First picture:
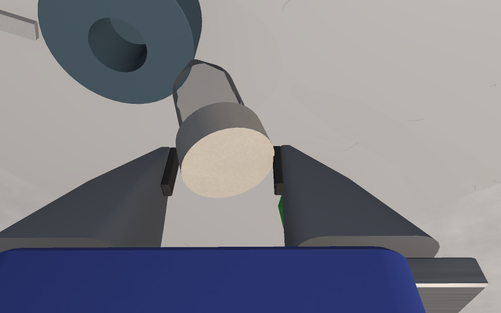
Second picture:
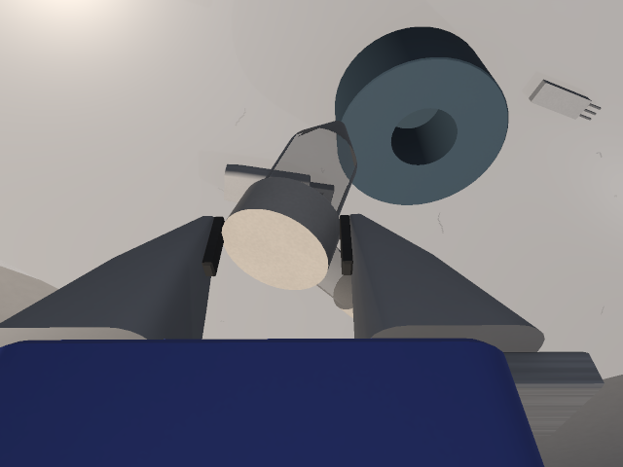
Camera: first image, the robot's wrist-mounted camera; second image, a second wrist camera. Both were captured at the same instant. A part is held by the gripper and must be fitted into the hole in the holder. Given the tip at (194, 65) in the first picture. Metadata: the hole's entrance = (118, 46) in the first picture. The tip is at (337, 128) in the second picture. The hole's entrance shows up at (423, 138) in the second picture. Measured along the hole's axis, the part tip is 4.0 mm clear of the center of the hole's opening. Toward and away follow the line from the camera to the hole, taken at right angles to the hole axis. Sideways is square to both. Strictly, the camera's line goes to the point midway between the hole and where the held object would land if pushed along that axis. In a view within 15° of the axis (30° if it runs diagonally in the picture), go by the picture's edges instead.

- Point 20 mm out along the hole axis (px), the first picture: (101, 71)
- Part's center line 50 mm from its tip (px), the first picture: (220, 141)
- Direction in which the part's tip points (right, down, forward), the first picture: [-0.28, -0.67, 0.69]
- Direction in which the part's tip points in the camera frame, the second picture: [0.30, -0.67, 0.68]
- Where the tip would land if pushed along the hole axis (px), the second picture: (337, 122)
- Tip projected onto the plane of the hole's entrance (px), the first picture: (196, 60)
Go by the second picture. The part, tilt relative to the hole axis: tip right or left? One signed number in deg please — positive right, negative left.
16
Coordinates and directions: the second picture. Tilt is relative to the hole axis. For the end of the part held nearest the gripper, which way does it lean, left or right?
left
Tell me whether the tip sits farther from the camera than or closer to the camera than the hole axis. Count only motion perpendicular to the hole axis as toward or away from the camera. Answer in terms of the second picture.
Closer
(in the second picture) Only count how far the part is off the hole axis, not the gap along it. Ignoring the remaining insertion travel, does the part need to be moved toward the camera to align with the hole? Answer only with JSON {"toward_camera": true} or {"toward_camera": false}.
{"toward_camera": false}
